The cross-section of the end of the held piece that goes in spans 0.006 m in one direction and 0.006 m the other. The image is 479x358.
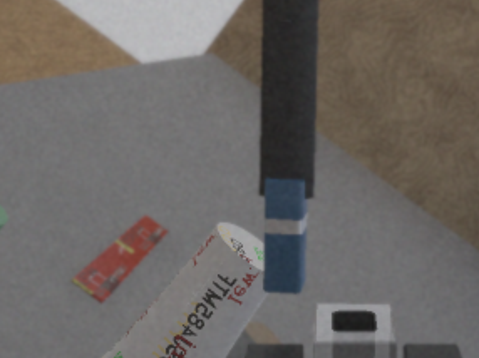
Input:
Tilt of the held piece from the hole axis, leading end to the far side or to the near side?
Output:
Near side
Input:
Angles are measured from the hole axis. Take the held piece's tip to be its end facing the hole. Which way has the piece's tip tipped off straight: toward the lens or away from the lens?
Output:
Toward the lens, by 4°.
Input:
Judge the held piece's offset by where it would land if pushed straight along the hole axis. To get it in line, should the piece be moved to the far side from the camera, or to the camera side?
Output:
To the camera side, 5 mm.
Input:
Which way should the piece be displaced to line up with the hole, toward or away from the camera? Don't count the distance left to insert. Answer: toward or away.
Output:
toward
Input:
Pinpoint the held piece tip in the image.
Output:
(284, 286)
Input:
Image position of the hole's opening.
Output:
(353, 321)
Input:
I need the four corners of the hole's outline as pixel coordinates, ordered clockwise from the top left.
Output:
(333, 311), (373, 311), (375, 331), (333, 331)
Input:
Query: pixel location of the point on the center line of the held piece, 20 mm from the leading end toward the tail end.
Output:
(287, 162)
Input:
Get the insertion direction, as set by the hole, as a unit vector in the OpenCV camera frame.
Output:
[-0.02, 0.98, 0.18]
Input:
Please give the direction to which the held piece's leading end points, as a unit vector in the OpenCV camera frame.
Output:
[-0.03, 0.99, 0.11]
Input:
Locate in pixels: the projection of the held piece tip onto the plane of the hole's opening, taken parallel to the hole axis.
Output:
(284, 304)
